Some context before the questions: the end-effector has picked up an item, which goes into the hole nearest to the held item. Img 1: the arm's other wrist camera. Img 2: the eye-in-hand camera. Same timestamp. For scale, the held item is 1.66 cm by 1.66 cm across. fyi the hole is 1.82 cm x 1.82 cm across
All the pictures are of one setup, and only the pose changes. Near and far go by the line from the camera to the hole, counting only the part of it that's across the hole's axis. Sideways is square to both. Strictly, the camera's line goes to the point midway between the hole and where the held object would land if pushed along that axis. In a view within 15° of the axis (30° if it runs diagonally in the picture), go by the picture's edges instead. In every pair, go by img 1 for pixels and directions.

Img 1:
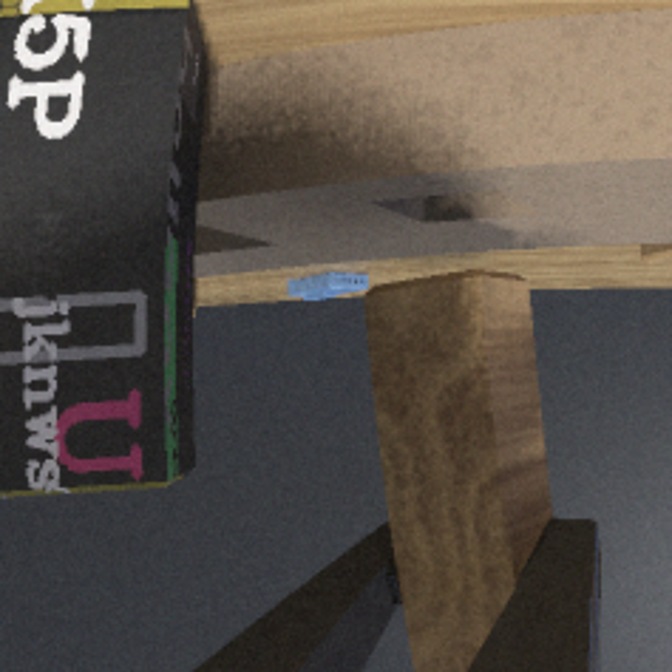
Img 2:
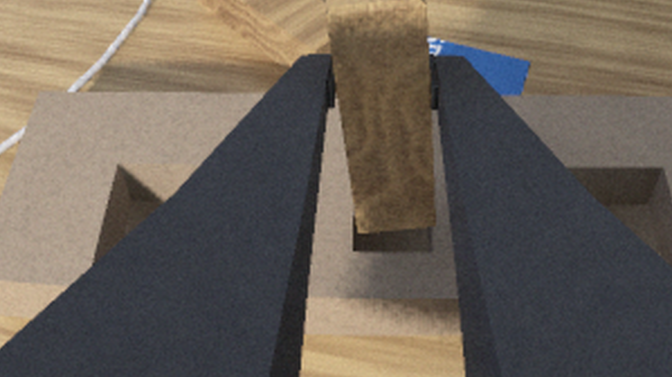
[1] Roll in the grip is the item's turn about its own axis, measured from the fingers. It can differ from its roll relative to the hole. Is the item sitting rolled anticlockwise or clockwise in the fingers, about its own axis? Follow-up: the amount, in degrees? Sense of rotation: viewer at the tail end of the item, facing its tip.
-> 4° anticlockwise
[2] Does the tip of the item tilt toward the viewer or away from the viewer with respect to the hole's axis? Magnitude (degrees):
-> 1° toward
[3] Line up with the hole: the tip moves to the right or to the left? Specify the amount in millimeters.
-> 1 mm right
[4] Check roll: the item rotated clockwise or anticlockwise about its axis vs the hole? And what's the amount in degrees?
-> 4° anticlockwise
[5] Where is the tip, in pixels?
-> (447, 279)
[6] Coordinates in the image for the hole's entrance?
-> (458, 207)
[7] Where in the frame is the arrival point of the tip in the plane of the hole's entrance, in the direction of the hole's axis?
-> (449, 204)
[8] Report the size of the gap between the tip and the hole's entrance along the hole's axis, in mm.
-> 10

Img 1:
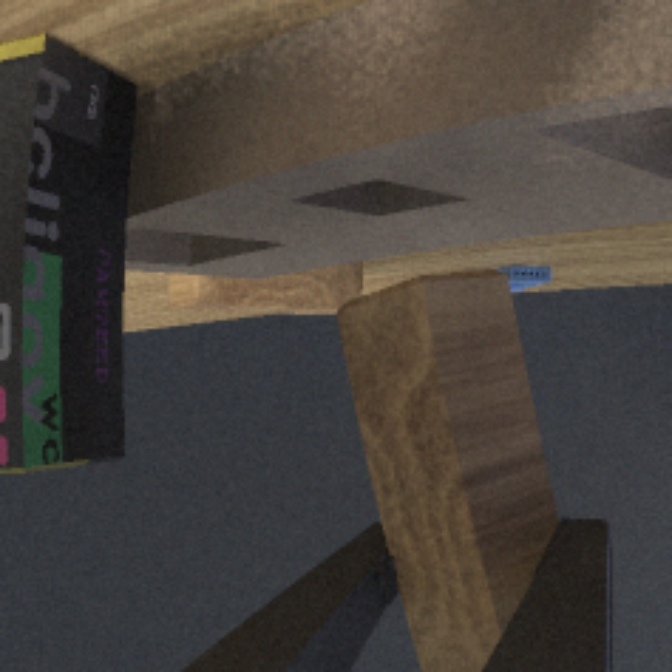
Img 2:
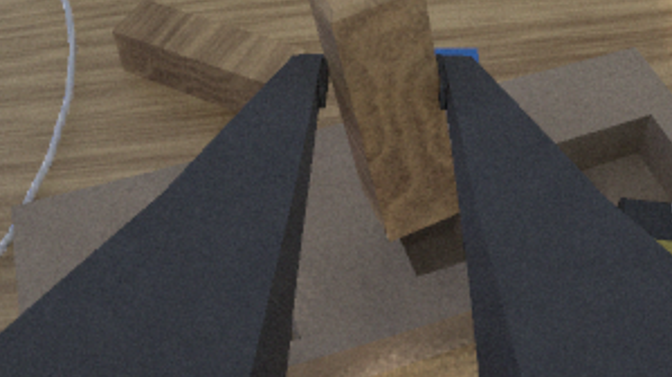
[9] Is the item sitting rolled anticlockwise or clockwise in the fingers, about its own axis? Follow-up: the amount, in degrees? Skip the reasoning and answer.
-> 21° anticlockwise
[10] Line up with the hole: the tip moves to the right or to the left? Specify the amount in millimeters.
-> 6 mm left
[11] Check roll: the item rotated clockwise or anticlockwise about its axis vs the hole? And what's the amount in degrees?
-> 2° anticlockwise
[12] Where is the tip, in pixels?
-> (420, 285)
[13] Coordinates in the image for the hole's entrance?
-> (378, 199)
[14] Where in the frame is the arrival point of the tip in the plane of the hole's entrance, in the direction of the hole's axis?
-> (423, 194)
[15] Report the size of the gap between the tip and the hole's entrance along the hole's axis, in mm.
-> 12

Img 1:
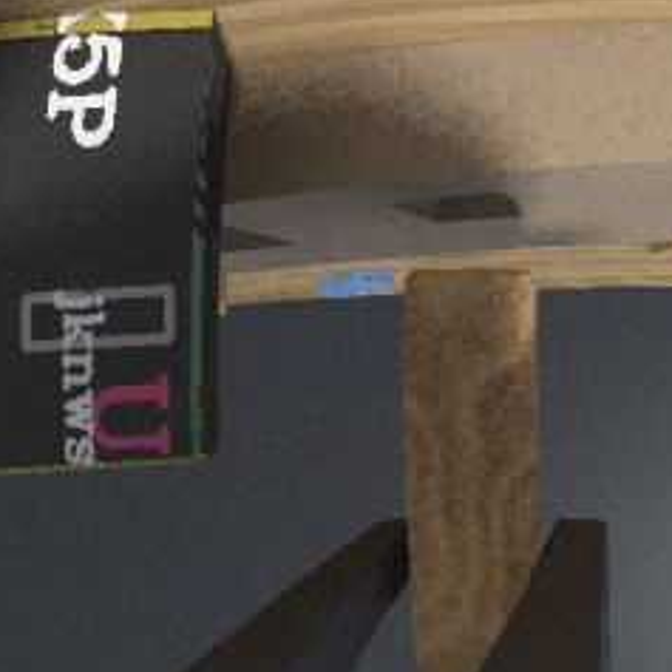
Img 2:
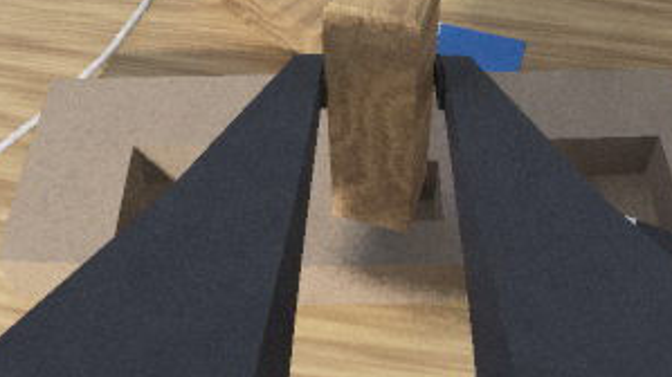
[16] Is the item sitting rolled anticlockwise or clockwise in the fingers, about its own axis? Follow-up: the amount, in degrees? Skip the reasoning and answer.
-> 16° clockwise
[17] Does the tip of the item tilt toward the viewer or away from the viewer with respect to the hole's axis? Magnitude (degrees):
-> 0°
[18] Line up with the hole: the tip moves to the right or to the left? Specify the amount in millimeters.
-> 1 mm left
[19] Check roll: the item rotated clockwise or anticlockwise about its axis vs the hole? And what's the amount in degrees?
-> 18° clockwise
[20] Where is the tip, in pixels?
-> (474, 275)
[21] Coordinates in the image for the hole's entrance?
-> (466, 208)
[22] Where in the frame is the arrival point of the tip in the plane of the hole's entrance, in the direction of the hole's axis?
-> (476, 192)
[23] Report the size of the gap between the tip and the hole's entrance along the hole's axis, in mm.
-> 11

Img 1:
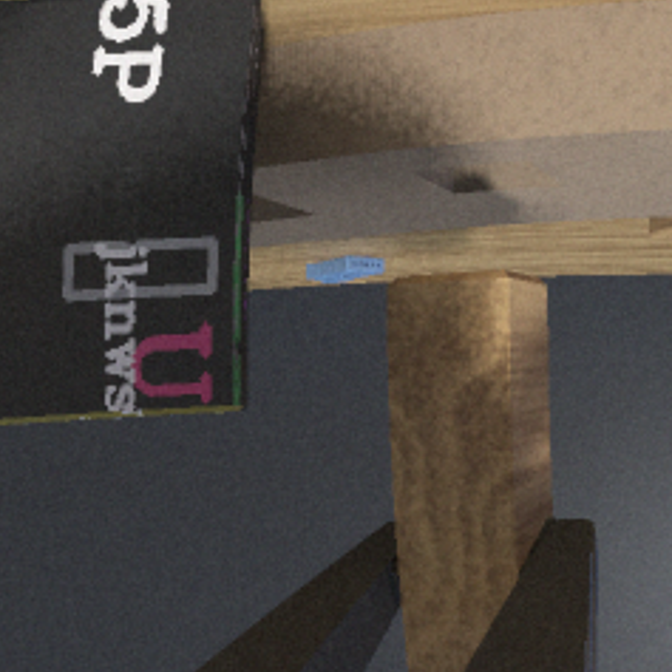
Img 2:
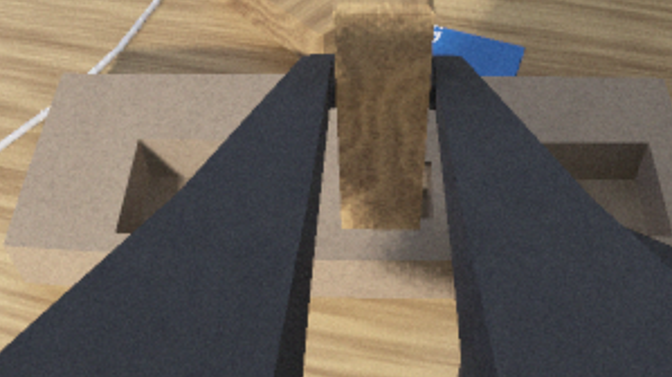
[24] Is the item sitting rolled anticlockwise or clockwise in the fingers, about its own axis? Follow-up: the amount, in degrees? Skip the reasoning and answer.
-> 0°
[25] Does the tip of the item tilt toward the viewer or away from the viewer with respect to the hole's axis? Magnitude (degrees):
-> 3° toward
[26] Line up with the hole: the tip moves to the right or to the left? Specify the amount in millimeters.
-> 2 mm right
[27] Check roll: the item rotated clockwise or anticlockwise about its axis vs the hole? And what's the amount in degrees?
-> 0°
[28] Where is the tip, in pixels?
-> (470, 276)
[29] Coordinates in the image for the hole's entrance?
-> (488, 178)
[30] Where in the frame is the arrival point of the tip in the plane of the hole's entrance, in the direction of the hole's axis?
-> (473, 150)
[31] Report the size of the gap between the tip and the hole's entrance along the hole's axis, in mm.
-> 17

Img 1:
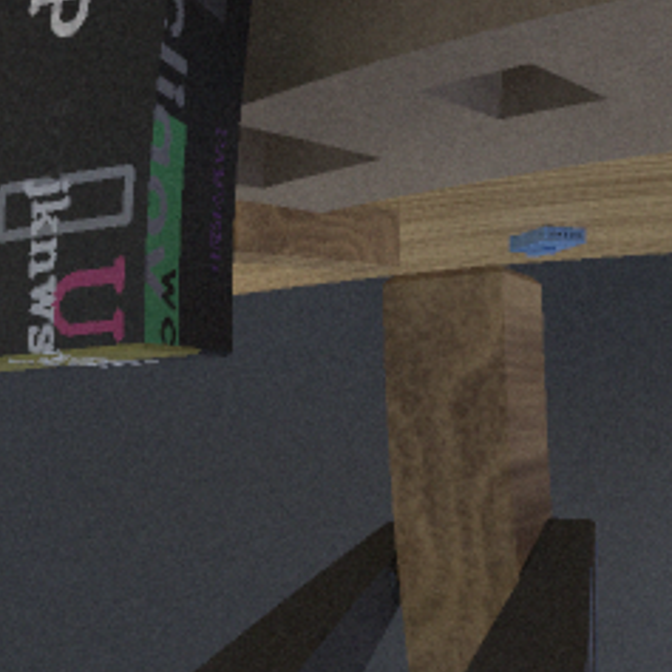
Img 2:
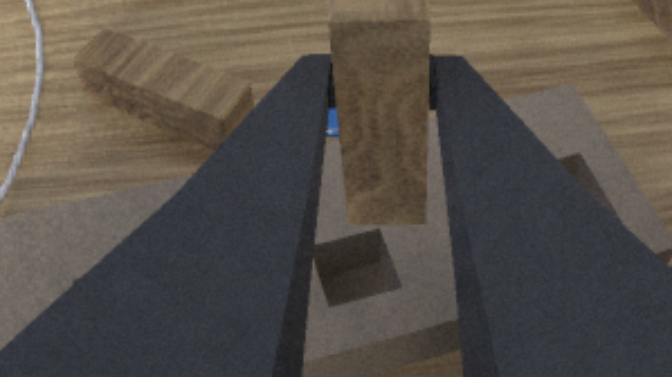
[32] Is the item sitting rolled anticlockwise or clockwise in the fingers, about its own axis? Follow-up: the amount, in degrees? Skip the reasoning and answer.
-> 0°
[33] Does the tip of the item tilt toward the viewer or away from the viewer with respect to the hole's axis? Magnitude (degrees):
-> 1° away
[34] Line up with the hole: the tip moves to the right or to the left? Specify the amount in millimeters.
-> 6 mm right
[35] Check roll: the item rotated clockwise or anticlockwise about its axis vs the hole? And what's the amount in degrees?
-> 18° clockwise
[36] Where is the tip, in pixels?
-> (464, 276)
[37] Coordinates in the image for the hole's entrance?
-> (514, 93)
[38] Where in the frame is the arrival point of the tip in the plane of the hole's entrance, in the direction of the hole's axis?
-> (469, 106)
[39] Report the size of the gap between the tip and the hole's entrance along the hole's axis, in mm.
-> 23

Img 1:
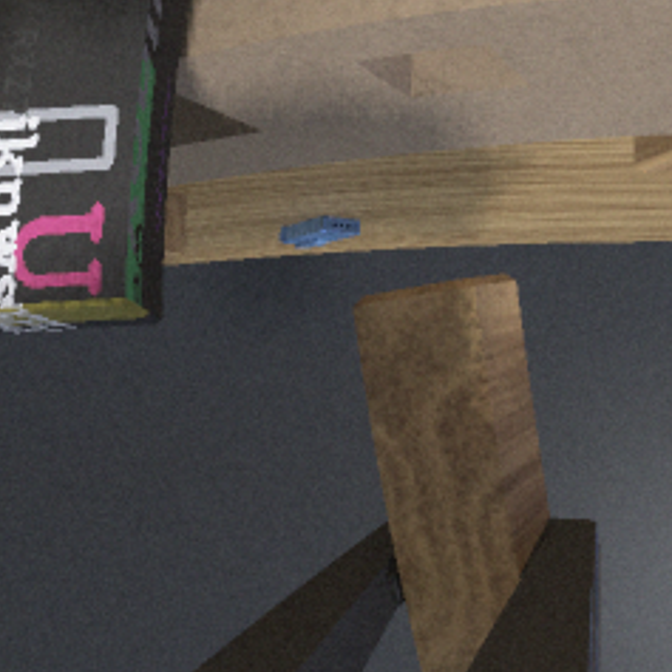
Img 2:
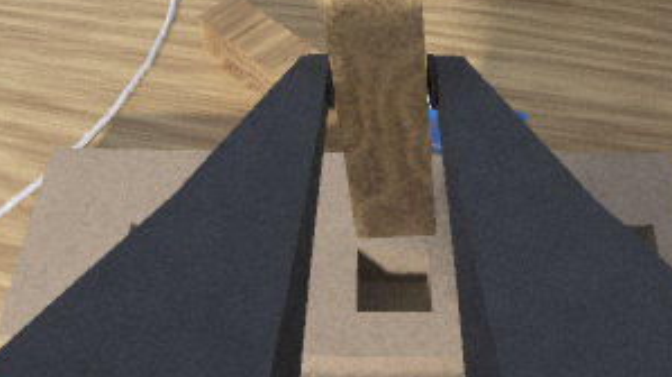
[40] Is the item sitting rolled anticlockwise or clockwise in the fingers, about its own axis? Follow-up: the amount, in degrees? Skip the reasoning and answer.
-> 0°
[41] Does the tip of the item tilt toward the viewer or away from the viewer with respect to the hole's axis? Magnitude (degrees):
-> 6° toward
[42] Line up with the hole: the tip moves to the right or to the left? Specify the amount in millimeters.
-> 0 mm
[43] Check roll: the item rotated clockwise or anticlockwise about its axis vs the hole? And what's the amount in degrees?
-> 0°
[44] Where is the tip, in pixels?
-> (435, 284)
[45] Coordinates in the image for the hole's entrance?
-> (445, 73)
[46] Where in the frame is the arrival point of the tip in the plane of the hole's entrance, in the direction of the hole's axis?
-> (444, 72)
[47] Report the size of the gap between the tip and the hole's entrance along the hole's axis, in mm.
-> 28
